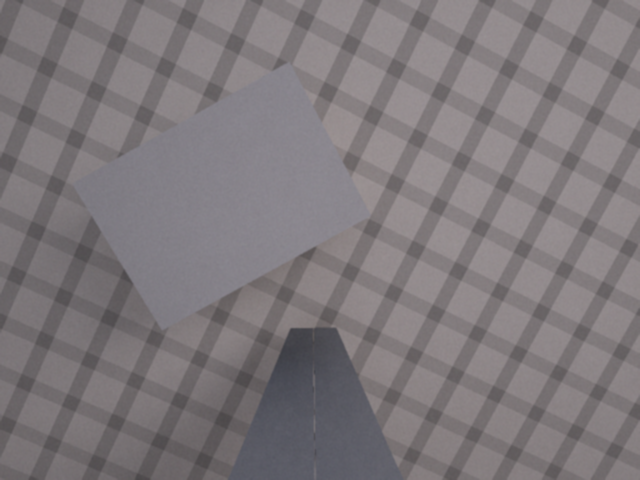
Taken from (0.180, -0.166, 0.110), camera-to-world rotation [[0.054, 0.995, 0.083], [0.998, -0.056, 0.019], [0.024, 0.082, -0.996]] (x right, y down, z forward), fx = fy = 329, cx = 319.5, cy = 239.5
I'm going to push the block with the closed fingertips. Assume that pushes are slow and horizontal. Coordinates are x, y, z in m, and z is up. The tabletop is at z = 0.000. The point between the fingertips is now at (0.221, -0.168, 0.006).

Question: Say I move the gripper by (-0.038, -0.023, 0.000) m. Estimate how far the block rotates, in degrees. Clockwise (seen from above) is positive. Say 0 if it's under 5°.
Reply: 24
